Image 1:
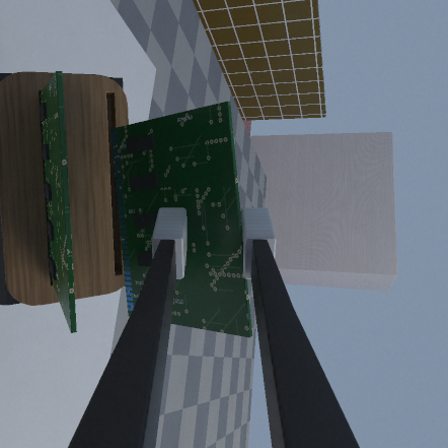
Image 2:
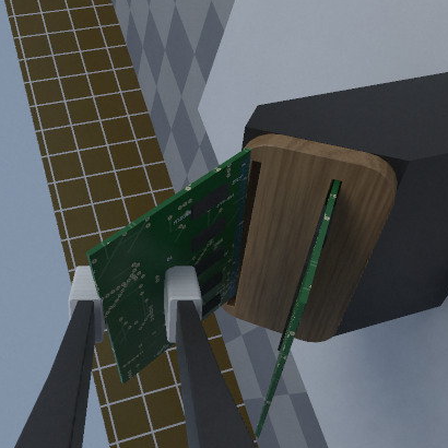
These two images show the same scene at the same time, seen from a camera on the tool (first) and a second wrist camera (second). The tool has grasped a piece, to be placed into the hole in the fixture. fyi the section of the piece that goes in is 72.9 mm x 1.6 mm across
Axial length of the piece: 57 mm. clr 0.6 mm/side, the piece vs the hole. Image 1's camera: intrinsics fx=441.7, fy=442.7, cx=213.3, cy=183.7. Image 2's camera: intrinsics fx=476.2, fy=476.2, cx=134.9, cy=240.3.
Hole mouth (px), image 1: [114, 185]
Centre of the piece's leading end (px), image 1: [120, 222]
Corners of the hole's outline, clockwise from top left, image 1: [106, 93], [113, 93], [122, 273], [115, 274]
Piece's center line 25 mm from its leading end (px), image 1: [165, 221]
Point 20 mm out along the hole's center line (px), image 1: [127, 189]
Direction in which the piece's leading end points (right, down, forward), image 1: [-0.78, 0.07, 0.63]
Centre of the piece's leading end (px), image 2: [240, 232]
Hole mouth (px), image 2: [242, 244]
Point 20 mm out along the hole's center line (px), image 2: [225, 281]
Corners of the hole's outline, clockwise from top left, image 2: [252, 162], [261, 164], [234, 306], [227, 304]
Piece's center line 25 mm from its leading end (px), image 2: [187, 272]
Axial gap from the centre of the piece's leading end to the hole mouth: 8.9 mm
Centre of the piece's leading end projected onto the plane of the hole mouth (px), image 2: [247, 217]
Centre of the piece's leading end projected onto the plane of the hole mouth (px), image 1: [115, 219]
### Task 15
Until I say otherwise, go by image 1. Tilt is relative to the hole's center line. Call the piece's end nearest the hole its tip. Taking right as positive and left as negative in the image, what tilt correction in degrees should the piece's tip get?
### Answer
26°
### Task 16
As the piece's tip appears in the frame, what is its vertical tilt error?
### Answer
Tip tilted down
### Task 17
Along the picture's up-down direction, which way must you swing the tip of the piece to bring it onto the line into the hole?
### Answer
Upward
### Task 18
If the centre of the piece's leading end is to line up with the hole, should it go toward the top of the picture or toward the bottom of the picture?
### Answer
Up
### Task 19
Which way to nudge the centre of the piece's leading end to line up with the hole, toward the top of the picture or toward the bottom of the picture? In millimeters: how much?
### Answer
13.8 mm up
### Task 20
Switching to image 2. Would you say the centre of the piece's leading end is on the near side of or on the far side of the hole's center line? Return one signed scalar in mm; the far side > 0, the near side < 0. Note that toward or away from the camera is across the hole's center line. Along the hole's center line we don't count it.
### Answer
-13.6
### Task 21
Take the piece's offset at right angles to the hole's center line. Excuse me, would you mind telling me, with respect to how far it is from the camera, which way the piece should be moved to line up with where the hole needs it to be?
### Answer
Farther from the camera
